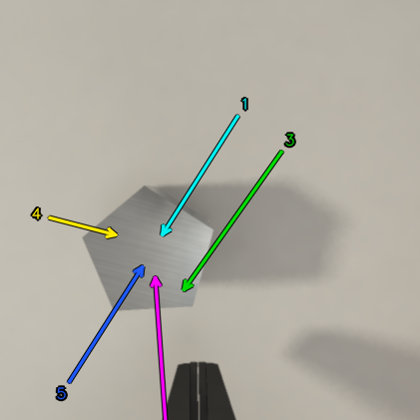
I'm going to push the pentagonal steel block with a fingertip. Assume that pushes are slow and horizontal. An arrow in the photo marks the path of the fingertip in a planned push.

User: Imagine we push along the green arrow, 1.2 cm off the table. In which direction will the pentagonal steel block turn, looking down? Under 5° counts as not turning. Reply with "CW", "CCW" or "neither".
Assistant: CW
